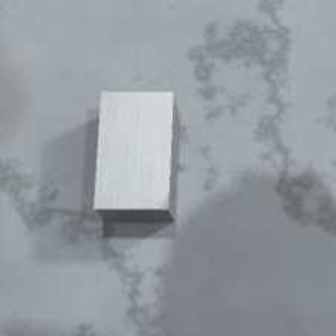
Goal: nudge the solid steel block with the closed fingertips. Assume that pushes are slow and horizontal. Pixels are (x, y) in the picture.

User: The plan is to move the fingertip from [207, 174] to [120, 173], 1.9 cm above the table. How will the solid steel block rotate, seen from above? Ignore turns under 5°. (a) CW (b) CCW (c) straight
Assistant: a
